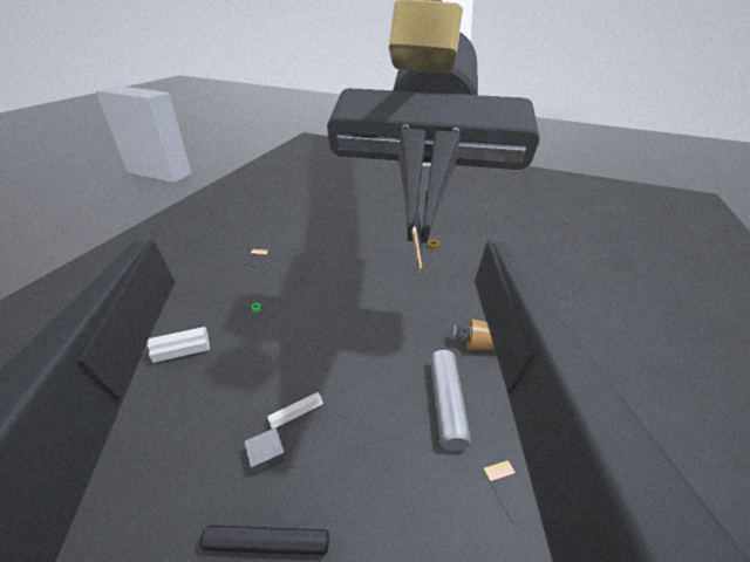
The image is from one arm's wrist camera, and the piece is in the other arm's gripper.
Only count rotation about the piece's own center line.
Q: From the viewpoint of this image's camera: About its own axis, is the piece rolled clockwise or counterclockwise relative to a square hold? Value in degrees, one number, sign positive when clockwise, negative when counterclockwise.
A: -14

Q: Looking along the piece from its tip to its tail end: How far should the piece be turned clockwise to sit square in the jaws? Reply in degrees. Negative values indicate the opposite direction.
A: +14
